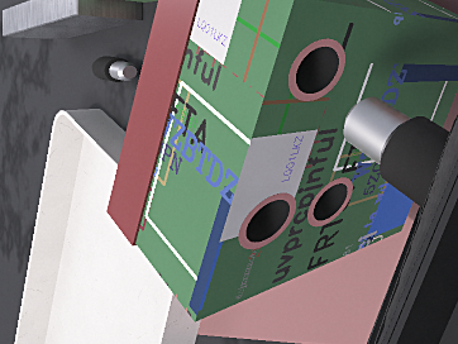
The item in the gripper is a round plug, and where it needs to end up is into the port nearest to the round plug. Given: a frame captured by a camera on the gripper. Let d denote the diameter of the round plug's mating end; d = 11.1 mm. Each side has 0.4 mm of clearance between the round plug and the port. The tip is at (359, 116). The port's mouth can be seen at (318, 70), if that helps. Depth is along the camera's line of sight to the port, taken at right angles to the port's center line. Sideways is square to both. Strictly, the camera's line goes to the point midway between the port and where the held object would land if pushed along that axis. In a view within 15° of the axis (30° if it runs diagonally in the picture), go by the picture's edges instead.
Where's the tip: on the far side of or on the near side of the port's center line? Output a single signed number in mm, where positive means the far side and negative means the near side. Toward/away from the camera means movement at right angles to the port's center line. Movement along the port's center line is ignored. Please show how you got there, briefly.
Tip at (359, 116), port at (318, 70)
Gap along the axis ≈ 15.3 mm
Pushed straight in, it lands at (314, 85)
Its miss has a component of 5.6 px to the far side
Scale that way ≈ 3.04 px/mm
Offset = 5.6 / 3.04 = 1.8 mm
So: 1.8
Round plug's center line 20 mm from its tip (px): (429, 164)
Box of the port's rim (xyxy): [295, 46, 339, 93]
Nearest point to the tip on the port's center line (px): (363, 100)
